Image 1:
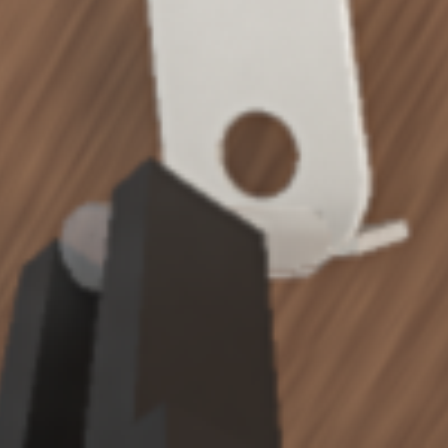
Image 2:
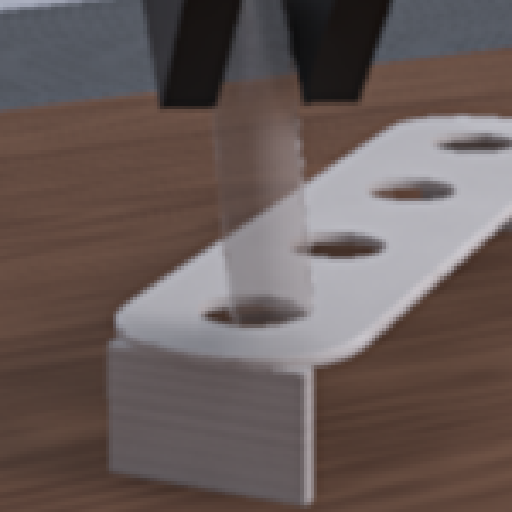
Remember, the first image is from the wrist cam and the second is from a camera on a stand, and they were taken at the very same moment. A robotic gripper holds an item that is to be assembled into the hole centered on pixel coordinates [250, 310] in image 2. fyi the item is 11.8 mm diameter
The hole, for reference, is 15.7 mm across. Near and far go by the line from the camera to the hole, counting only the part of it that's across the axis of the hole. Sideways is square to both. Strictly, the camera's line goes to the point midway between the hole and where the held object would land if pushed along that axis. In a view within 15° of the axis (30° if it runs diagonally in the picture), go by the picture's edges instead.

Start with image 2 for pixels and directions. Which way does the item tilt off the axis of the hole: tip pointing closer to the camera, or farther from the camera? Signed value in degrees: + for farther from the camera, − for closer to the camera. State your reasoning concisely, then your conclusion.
If it were straight, the item would be seen about 72° from end-on
It's seen about 80° from end-on
Its back end leans 80 - 72 = 8° farther from the camera, so its tip points closer to the camera
So: -8

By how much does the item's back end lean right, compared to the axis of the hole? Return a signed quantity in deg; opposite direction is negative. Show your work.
Tip at (272, 316)
30 mm back along its center line: (253, 104)
If it were straight, that would be at (271, 108)
The difference has a component of 17.9 px left
At about 7.3 px/mm, that's 17.9 / 7.3 = 2.5 mm
Its back end leans asin(2.5 / 30) = 5° that way, so its tip points right
So: -5

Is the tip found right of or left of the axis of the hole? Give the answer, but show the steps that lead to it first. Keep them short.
Tip at (272, 316), hole at (250, 310)
Gap along the axis ≈ 4.6 mm
Pushed straight in, it lands at (272, 348)
Its miss has a component of 21.6 px right
Scale that way ≈ 7.02 px/mm
Offset = 21.6 / 7.02 = 3.1 mm
So: Right

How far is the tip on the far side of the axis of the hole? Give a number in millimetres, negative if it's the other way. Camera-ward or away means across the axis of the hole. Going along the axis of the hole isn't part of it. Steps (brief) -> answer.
Image 2: tip at (272, 316), hole at (250, 310)
Image 1: tip at (303, 240), hole at (256, 155)
Let g be the gap along the axis, d the offset away from image 2's camera, and s the offset to the right in image 2
s ≈ 3.1 mm
In image 2 it looks -0.8 mm out along the axis: 0.95 g + 0.31 d = -0.8
In image 1 it looks 15.1 mm across the axis (down is positive): -0.95 d - 0.32 s = 15.1
Solving: g = 4.7 mm, d = -16.9 mm
So: -16.9
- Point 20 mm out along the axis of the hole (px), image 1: (191, 163)
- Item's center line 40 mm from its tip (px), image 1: (129, 246)
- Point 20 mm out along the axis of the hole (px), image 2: (249, 179)
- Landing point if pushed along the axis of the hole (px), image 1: (316, 236)
